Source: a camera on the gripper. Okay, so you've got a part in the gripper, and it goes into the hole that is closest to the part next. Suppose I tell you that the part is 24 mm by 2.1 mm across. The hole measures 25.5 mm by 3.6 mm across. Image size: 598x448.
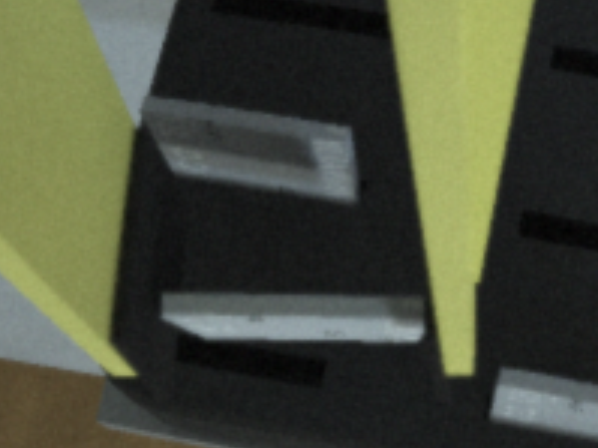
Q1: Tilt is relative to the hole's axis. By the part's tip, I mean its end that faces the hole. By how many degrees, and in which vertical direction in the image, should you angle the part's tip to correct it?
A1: 9° down
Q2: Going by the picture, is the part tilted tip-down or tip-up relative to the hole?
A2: tip-up
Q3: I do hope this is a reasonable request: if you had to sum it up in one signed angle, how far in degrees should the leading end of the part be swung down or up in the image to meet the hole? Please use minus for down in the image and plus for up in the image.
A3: -9°
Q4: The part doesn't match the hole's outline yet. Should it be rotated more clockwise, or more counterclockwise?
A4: It should be rotated more clockwise.
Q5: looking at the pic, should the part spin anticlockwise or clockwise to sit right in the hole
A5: clockwise
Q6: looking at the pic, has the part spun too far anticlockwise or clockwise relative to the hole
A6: anticlockwise
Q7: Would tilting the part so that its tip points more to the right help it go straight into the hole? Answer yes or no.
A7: yes
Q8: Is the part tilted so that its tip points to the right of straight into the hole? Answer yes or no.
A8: no
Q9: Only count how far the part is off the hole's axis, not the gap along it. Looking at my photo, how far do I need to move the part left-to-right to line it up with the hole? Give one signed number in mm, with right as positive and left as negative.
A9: -12 mm
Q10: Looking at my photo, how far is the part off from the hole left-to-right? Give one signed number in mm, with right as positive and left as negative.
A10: +12 mm
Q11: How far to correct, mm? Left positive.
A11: 12 mm
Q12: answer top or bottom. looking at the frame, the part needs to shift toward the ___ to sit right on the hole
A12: bottom
